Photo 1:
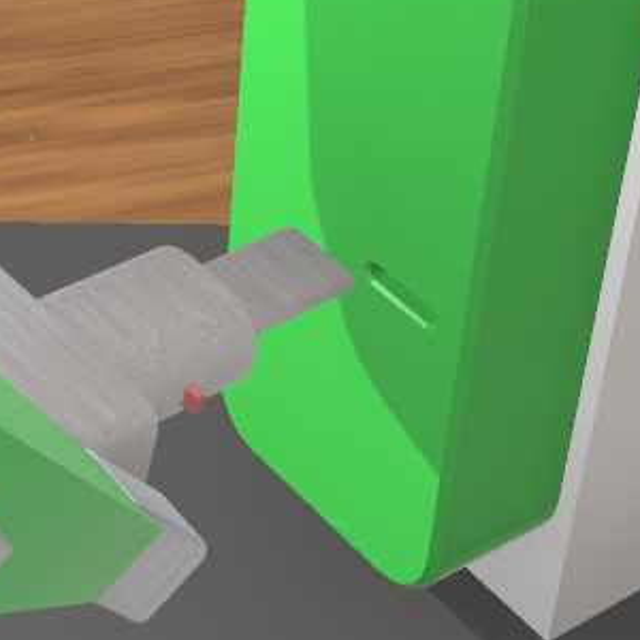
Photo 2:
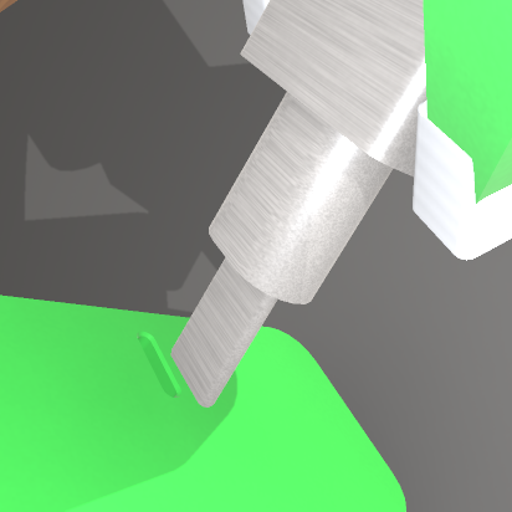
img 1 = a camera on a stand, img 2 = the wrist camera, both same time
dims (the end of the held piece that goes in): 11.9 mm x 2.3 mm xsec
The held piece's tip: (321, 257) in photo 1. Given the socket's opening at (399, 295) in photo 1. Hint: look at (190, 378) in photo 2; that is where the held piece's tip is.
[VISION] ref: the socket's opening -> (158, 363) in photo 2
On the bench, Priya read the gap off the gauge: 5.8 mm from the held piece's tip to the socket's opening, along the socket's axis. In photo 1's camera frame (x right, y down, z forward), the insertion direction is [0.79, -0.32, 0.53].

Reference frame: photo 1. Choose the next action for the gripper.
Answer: Swing the held piece's tail end 2 degrees toward the top of the picture and 9 degrees away from the viewer, pivoting on its leading end. Turn it 6 degrees anticlockwise, as seen from its tail end. Move the held piece 8 mm toward the bottom of the picture and 4 mm toward the viewer. Then guide it straight in.

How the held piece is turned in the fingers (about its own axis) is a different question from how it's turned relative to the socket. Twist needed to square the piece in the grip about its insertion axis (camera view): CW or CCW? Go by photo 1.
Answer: CCW

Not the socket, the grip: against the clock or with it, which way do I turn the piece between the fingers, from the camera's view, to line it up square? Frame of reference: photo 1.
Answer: against
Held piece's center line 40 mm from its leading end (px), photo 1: (63, 376)
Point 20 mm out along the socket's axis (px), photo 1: (265, 353)
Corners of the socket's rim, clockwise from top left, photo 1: (369, 260), (433, 313), (430, 330), (367, 277)
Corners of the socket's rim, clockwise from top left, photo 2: (137, 333), (150, 334), (181, 394), (168, 394)
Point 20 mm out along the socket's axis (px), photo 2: (238, 268)
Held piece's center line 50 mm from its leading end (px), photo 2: (374, 69)
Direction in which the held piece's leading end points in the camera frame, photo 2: [-0.51, 0.84, 0.17]
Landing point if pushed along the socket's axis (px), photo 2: (166, 406)
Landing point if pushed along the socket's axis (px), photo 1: (359, 241)

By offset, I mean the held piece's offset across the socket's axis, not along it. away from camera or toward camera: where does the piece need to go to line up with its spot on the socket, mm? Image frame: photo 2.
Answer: away from camera, 7 mm

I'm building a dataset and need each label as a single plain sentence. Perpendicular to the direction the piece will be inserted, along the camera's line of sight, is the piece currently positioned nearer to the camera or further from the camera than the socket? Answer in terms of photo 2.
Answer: It is positioned nearer to the camera.
